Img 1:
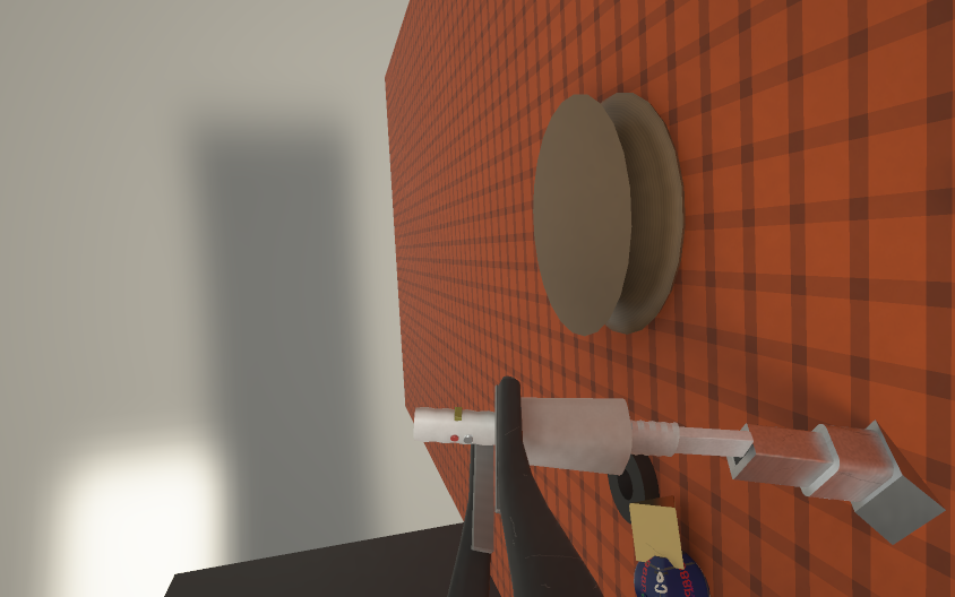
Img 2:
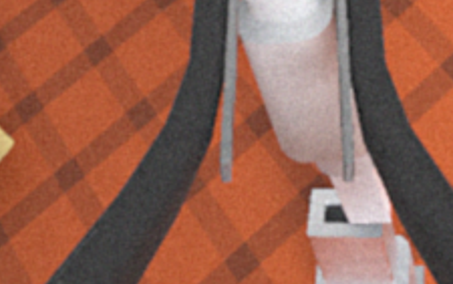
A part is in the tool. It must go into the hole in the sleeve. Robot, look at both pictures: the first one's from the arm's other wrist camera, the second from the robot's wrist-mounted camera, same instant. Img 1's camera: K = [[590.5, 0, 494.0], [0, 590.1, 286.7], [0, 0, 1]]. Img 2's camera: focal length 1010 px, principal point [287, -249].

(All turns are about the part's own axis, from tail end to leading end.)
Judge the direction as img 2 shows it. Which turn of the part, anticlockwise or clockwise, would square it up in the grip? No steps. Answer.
anticlockwise
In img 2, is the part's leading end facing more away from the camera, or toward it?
away
